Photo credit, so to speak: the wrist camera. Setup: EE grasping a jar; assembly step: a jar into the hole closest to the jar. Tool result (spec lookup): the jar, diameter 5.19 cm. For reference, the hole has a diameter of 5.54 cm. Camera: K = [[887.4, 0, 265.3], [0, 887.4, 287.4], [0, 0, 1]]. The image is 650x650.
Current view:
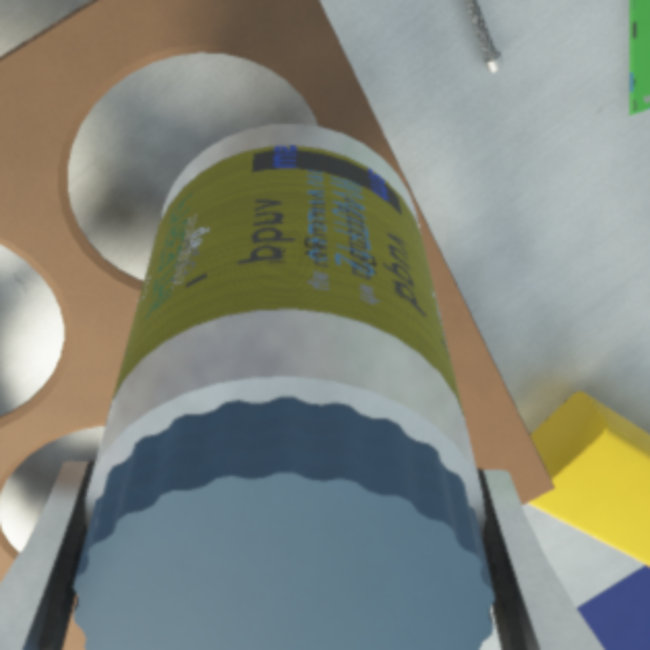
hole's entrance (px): (201, 182)
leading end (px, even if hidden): (288, 240)
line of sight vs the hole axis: 28°
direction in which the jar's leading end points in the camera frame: [0.03, -0.55, 0.84]
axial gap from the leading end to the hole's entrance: 1.82 cm
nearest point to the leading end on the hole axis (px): (215, 223)
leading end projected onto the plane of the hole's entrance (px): (268, 198)
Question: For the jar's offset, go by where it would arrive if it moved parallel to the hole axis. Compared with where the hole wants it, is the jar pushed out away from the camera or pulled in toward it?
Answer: Pushed out
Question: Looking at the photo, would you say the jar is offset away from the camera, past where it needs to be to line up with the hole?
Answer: Yes
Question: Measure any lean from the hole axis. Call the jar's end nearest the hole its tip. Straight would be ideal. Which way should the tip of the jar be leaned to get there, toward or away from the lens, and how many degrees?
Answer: Toward the lens, 5°
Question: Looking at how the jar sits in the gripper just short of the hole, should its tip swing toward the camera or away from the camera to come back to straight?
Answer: Its tip should swing 5° toward the camera.
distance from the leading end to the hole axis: 1.57 cm
